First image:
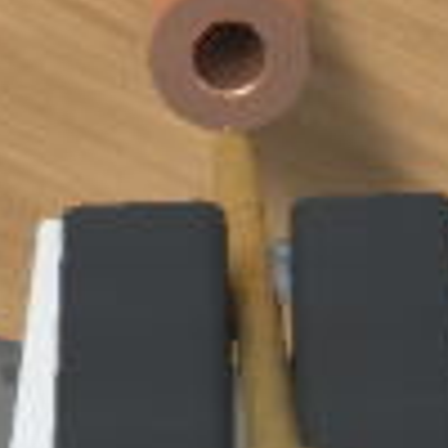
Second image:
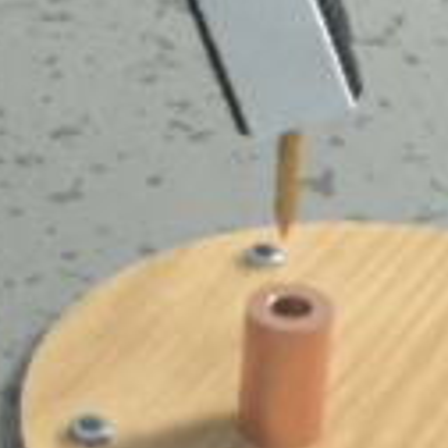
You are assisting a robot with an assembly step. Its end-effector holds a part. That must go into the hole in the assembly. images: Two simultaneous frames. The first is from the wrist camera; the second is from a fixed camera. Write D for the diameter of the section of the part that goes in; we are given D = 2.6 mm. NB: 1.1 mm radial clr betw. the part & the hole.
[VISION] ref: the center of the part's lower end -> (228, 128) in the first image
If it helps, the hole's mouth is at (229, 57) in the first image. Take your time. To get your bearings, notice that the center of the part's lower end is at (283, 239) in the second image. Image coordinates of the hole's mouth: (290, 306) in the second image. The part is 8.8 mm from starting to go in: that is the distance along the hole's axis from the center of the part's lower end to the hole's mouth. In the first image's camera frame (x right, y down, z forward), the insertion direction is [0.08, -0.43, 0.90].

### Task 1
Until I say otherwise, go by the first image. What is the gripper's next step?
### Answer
Tilt the part's rear end 3.1° left, pivoting on its tip. Shift the part 1.4 mm towards the camera. Then push it straight in.
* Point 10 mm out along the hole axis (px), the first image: (229, 114)
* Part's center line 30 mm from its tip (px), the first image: (262, 357)
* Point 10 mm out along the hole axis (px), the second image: (296, 230)
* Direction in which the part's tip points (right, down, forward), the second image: [-0.05, 0.91, 0.41]
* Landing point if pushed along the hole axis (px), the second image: (277, 305)
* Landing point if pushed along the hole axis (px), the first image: (228, 78)
